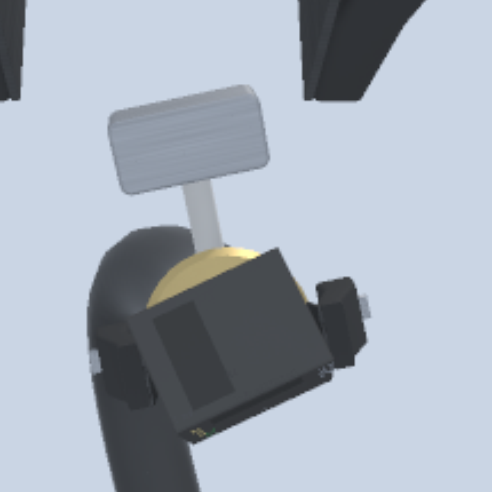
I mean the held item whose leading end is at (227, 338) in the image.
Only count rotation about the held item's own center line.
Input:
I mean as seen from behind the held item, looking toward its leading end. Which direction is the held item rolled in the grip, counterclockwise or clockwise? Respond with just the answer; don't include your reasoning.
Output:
clockwise
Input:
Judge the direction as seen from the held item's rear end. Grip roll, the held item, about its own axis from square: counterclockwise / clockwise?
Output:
clockwise
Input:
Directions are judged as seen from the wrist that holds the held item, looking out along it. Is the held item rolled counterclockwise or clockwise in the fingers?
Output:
clockwise
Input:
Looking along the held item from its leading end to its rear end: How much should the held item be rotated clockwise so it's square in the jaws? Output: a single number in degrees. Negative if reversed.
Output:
13
